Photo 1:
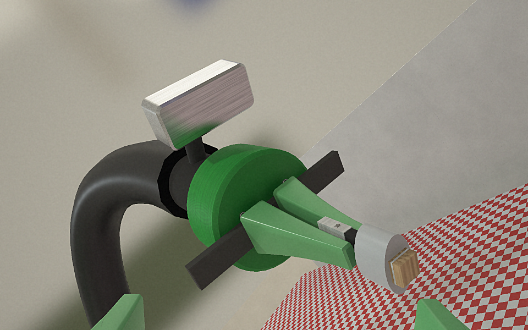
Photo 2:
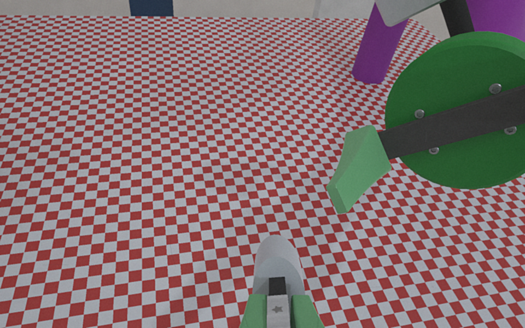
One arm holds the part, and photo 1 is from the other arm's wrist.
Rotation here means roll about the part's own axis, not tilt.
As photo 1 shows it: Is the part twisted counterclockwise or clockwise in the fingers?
Clockwise
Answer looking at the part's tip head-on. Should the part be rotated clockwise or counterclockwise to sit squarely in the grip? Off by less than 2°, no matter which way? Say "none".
Counterclockwise
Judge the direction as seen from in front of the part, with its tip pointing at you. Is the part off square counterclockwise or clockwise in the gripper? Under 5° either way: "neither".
Clockwise
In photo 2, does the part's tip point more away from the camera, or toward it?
Away
